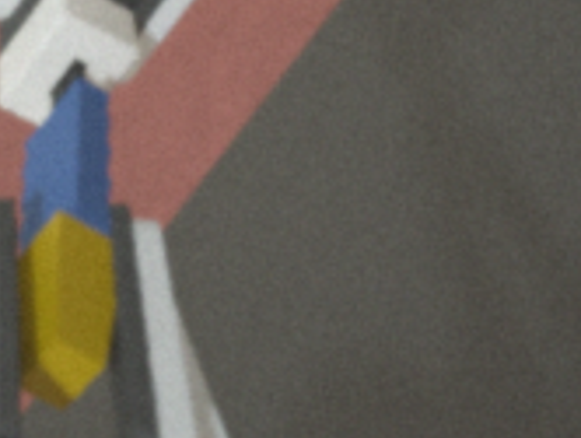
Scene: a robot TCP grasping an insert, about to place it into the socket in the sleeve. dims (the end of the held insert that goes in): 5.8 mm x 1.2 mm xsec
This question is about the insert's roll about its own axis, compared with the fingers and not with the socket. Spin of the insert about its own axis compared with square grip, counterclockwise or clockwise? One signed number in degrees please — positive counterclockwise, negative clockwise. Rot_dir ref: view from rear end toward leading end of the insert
-29
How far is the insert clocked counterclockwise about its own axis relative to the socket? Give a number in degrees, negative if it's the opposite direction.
-1
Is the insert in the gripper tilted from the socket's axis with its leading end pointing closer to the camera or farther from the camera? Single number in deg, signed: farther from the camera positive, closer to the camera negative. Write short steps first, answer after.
If it were straight, the insert would be seen about 35° from end-on
It's seen about 35° from end-on
Its rear end leans 35 - 35 = 0°
Answer: 0
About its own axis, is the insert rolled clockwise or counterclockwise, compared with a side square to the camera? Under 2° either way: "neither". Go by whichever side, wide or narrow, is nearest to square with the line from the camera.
Clockwise
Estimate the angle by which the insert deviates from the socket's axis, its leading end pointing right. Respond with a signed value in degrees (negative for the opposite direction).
4
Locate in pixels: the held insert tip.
(68, 81)
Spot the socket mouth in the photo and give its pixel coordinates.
(68, 79)
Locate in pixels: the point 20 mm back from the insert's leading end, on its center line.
(65, 184)
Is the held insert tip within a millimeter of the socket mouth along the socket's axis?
Yes
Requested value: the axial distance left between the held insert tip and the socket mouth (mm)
0.2
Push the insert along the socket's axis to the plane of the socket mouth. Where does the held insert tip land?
(68, 80)
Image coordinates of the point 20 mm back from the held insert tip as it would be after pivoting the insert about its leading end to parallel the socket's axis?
(76, 187)
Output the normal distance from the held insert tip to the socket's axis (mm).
0.1
